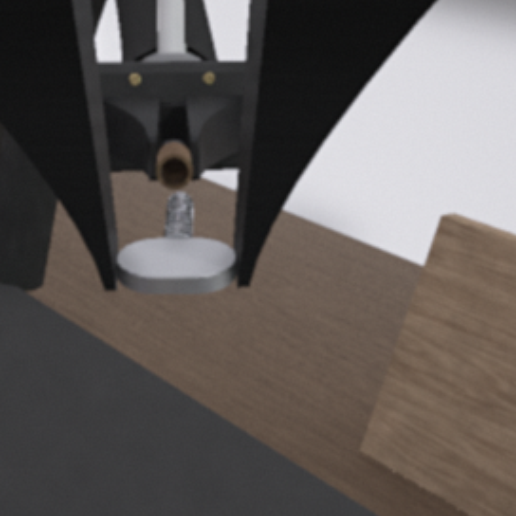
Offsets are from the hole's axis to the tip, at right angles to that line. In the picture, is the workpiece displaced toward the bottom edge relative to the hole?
Yes
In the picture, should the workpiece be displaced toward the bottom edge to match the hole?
No
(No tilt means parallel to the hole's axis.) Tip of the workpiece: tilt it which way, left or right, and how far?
2° to the left
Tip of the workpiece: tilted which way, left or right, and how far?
2° to the right
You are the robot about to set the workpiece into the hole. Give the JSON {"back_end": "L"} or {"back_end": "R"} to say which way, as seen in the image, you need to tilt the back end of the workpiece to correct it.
{"back_end": "R"}
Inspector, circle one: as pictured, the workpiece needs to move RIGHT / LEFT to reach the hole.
Left
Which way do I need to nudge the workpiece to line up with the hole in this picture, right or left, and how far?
Left, 1.5 mm
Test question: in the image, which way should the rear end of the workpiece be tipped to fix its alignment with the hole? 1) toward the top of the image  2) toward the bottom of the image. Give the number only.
1
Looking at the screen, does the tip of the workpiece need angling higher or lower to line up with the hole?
Lower
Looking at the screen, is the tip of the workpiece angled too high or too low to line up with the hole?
Too high
